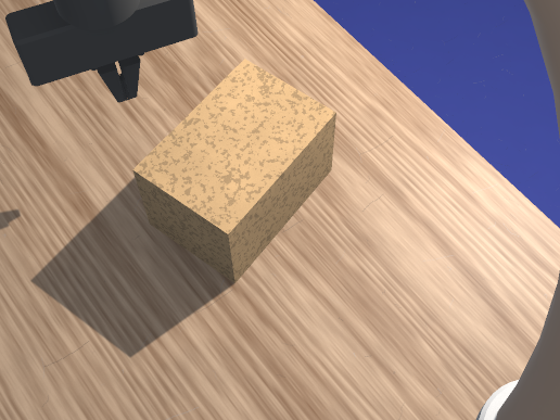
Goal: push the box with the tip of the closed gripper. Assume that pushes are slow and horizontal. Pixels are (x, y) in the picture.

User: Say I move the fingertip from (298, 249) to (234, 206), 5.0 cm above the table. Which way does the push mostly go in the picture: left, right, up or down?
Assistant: left

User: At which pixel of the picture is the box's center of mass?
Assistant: (240, 170)

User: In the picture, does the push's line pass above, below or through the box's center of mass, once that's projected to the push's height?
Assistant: Below it

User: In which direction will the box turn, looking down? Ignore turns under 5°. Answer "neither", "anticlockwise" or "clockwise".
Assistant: clockwise
